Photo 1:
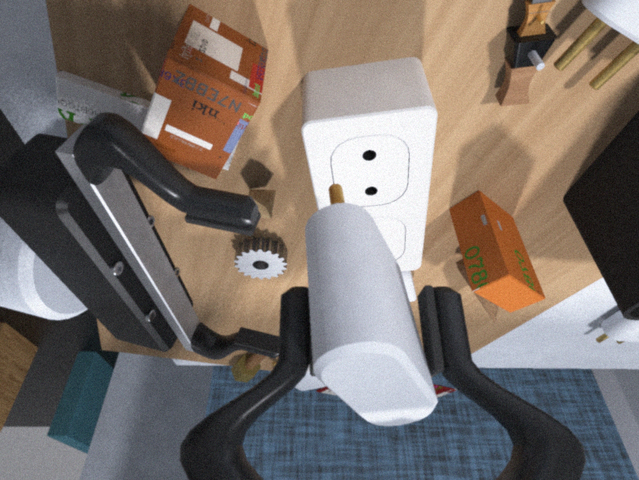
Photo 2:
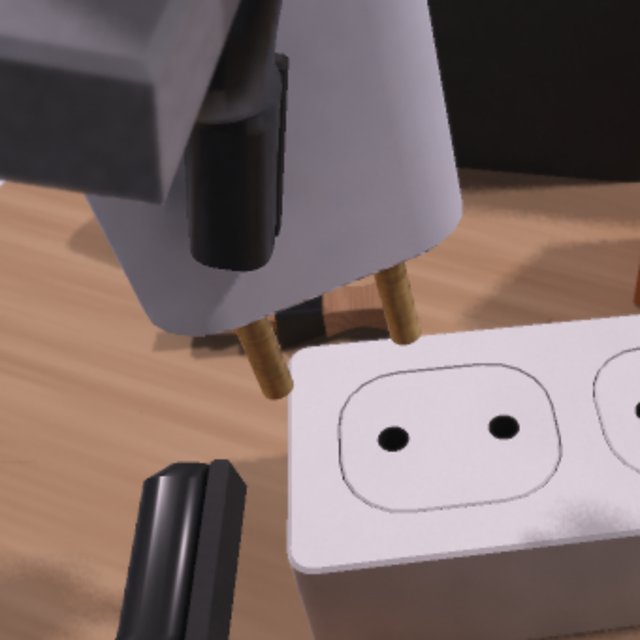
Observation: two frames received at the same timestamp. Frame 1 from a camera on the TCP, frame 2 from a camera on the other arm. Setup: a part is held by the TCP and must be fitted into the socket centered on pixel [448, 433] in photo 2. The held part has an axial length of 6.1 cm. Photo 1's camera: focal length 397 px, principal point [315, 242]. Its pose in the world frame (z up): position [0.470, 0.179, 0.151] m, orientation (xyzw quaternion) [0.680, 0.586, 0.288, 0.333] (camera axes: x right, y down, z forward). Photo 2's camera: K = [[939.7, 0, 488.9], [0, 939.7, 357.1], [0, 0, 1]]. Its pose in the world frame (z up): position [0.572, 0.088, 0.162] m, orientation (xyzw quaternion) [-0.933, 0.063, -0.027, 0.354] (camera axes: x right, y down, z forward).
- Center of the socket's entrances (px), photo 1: [370, 174]
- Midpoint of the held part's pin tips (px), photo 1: [347, 209]
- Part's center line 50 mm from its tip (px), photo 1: [373, 348]
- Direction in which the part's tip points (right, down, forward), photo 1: [-0.06, -0.70, 0.71]
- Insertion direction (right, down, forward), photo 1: [0.00, -0.79, 0.61]
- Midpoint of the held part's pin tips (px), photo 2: [344, 363]
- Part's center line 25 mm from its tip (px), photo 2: [295, 217]
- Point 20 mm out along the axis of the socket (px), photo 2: [445, 355]
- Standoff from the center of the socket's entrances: 30.7 mm
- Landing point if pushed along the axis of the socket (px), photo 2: [364, 487]
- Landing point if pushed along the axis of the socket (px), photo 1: [343, 147]
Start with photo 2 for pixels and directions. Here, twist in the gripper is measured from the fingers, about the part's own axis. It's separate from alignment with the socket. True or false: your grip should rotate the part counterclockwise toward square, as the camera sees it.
False
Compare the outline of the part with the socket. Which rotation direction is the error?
Counterclockwise
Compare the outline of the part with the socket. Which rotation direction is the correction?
Clockwise
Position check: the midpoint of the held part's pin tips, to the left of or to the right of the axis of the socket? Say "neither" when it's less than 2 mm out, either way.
Left
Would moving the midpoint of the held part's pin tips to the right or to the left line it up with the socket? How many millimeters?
Right, 14.8 mm
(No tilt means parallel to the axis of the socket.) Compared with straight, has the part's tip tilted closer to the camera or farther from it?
Closer to the camera.
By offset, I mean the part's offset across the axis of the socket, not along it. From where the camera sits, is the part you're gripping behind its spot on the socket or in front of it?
In front
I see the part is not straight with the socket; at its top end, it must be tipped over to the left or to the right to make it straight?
It must be tipped to the right.
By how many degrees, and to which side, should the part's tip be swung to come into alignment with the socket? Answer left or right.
7 degrees, left
